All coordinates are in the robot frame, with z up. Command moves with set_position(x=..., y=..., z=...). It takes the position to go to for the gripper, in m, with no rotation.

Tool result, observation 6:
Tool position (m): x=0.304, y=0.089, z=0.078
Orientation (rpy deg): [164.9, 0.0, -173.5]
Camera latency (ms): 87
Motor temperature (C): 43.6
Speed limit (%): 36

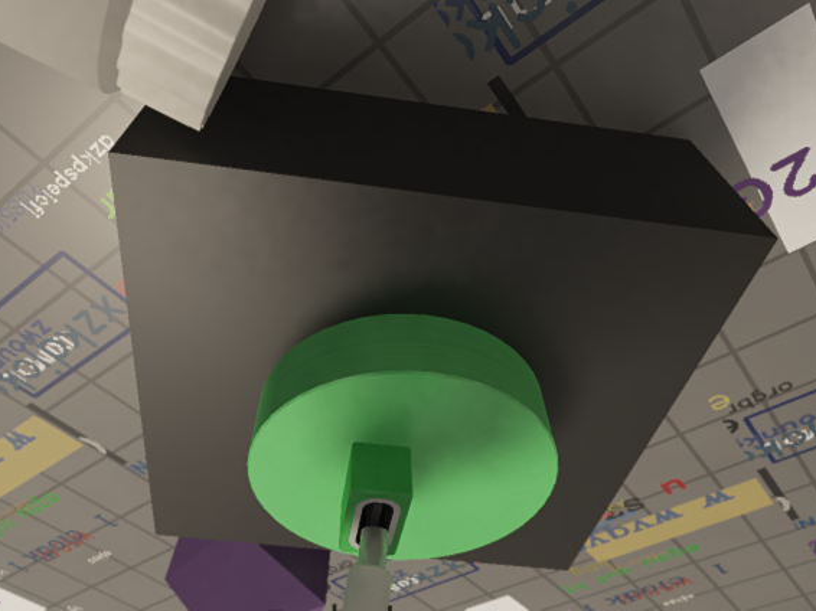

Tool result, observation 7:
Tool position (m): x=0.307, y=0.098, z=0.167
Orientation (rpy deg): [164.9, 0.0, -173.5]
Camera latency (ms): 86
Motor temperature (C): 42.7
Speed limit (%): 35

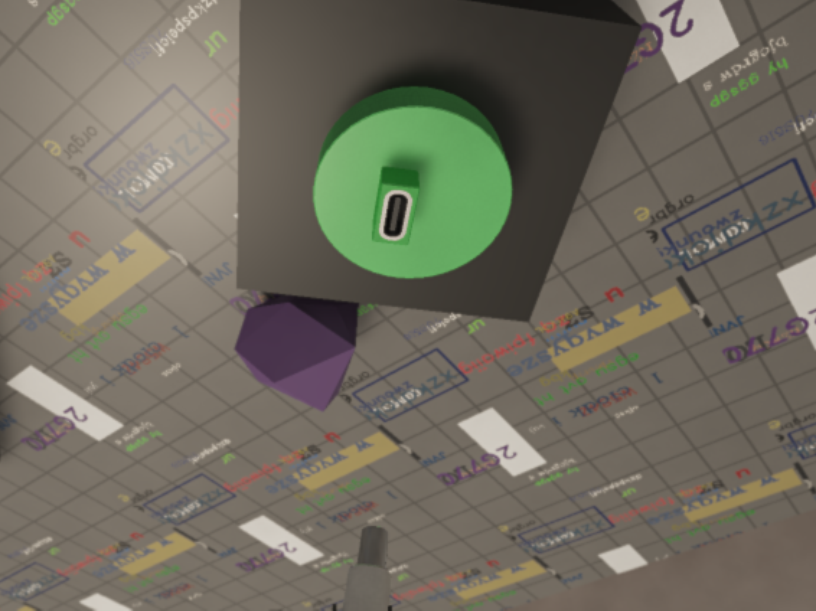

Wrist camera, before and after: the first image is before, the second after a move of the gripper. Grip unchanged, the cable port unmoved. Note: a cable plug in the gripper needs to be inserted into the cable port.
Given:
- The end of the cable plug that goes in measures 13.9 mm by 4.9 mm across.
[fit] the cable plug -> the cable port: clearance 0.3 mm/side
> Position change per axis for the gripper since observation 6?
x=0.003, y=0.009, z=0.089
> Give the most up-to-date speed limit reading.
35%
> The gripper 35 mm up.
set_position(x=0.307, y=0.098, z=0.202)
